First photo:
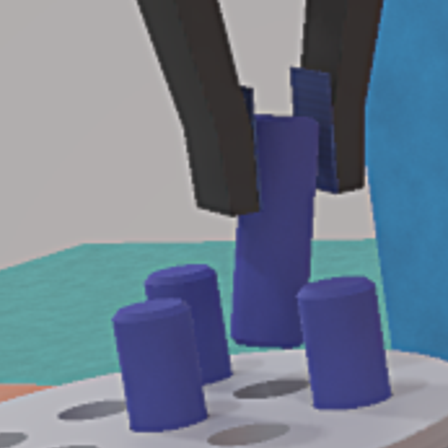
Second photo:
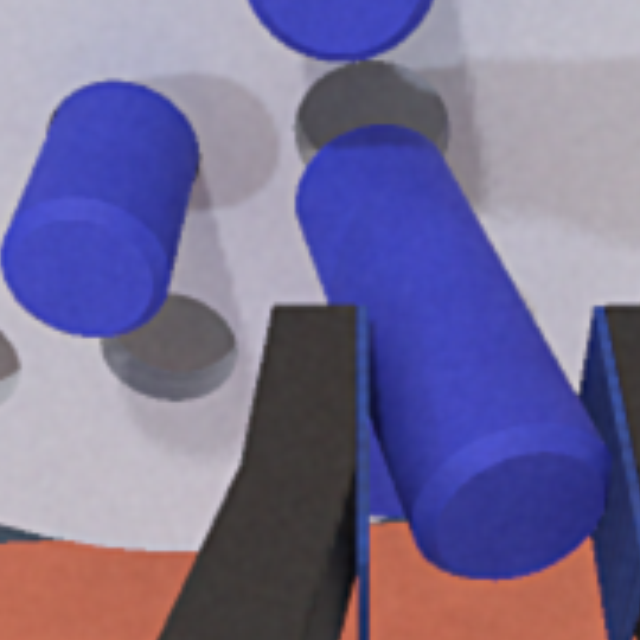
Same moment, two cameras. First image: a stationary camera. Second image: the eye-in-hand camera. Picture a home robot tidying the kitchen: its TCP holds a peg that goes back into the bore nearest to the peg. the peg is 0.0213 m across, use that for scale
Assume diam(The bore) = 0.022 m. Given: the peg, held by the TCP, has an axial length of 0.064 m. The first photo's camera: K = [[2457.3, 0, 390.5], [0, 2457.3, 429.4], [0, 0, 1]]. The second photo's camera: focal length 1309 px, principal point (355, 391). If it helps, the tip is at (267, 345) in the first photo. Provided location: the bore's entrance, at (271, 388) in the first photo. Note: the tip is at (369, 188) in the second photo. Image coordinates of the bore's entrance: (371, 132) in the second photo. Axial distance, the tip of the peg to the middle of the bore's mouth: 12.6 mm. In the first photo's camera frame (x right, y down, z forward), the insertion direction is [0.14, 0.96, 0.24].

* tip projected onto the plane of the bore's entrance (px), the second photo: (370, 143)
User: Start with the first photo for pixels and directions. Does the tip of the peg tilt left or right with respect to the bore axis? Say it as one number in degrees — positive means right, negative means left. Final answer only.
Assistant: -12
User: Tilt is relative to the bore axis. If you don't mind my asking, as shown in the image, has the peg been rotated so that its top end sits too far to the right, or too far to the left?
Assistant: Its top end sits 12° too far to the right.
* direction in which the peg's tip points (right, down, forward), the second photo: [-0.22, -0.62, 0.75]
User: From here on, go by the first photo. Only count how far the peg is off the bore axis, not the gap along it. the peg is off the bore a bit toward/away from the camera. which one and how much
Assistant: toward, 1 mm
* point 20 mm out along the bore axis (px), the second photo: (370, 207)
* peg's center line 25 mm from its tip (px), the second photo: (418, 294)
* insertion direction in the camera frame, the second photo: [0.02, -0.63, 0.77]
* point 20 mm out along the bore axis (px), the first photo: (260, 319)
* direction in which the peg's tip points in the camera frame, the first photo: [-0.07, 0.99, 0.11]
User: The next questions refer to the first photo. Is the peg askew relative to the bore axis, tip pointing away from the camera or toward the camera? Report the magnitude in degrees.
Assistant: toward, 7°
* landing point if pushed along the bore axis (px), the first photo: (274, 389)
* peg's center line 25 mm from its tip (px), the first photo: (273, 256)
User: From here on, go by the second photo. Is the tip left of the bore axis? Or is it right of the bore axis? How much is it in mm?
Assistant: 0 mm
